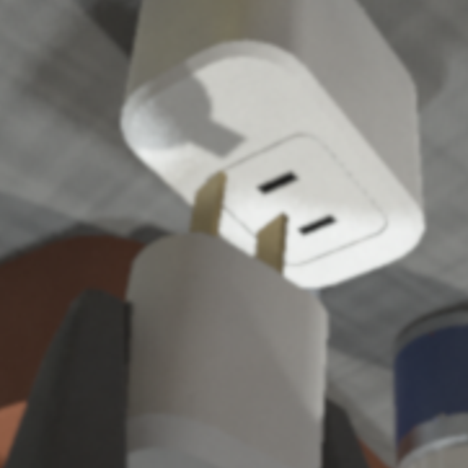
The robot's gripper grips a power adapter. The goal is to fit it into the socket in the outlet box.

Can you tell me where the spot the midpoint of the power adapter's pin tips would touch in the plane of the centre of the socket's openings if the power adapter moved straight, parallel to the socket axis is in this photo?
(247, 149)
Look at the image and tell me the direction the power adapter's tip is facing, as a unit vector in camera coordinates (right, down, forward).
[0.11, -0.79, 0.61]
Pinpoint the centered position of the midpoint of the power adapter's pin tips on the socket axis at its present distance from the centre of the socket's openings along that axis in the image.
(295, 256)
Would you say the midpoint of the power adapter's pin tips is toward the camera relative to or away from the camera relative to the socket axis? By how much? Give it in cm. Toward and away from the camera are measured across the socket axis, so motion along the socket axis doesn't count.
toward, 1.3 cm
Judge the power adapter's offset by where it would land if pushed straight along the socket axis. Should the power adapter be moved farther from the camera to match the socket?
Yes
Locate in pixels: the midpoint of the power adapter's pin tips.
(242, 201)
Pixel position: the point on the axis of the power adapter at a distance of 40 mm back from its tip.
(216, 410)
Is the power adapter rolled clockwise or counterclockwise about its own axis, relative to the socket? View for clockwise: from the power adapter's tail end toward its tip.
counterclockwise
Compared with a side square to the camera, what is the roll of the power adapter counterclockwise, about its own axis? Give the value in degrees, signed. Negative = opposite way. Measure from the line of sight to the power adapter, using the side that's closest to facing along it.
-35
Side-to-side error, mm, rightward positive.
-9 mm
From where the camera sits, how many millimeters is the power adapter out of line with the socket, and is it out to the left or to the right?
9 mm, to the left
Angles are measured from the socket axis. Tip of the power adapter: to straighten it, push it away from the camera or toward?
Toward
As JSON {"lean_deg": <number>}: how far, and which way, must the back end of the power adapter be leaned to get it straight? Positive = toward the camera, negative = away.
{"lean_deg": -2}
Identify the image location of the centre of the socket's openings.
(297, 204)
